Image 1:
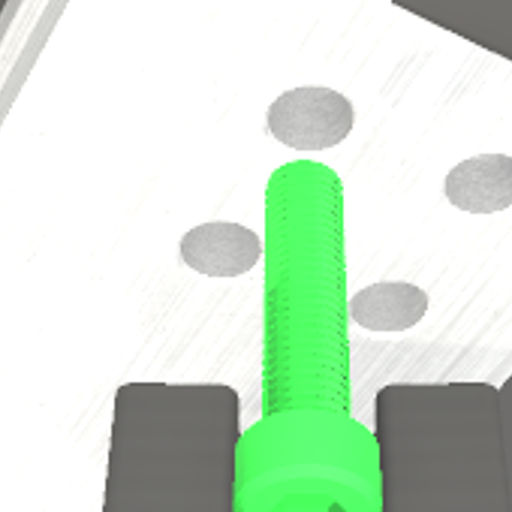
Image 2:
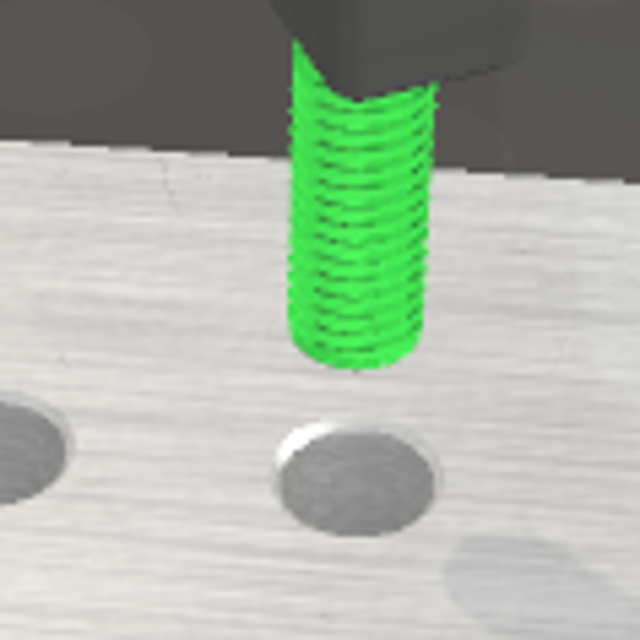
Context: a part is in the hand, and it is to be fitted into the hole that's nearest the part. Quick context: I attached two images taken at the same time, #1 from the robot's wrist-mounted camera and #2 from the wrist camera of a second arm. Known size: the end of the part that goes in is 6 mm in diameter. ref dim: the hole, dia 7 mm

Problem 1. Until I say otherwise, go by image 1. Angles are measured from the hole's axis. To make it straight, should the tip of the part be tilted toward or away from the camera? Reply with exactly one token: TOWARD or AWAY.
TOWARD
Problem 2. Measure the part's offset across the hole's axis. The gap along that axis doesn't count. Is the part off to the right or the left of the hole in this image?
The left
